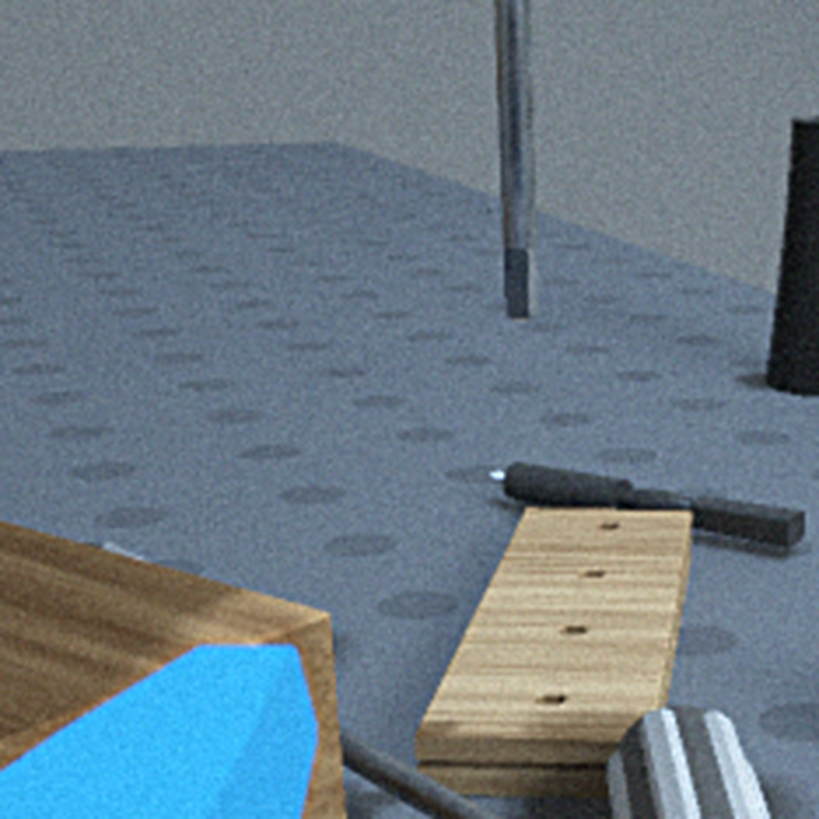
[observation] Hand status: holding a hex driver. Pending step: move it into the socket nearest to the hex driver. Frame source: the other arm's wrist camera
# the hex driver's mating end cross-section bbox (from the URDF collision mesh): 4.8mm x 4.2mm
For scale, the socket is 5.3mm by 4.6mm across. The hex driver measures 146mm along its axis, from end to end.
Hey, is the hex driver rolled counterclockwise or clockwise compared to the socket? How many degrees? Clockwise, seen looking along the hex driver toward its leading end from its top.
Unclear from this view: somewhere between 36° clockwise and 12° counterclockwise. I'd look again from closer, or from another side.

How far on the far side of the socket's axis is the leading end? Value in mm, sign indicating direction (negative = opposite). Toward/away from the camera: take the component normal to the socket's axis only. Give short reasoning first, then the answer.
Leading end at (522, 317), socket at (550, 698)
Gap along the axis ≈ 61.3 mm
Pushed straight in, it lands at (535, 709)
Its miss has a component of 10.7 px closer to the camera
Scale that way ≈ 2.63 px/mm
Offset = 10.7 / 2.63 = 4.1 mm
=> -4.1

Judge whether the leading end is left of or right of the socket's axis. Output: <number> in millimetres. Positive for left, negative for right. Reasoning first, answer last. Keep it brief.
Leading end at (522, 317), socket at (550, 698)
Gap along the axis ≈ 61.3 mm
Pushed straight in, it lands at (535, 709)
Its miss has a component of 15.4 px left
Scale that way ≈ 6.47 px/mm
Offset = 15.4 / 6.47 = 2.4 mm
=> 2.4

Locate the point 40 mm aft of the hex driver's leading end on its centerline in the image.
(513, 21)

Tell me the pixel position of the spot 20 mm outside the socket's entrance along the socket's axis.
(546, 579)

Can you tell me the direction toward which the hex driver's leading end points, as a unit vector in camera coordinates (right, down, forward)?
[-0.02, 0.94, 0.34]

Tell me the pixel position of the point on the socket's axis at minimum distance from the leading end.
(539, 311)

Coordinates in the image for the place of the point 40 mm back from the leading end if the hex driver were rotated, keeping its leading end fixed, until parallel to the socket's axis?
(513, 21)
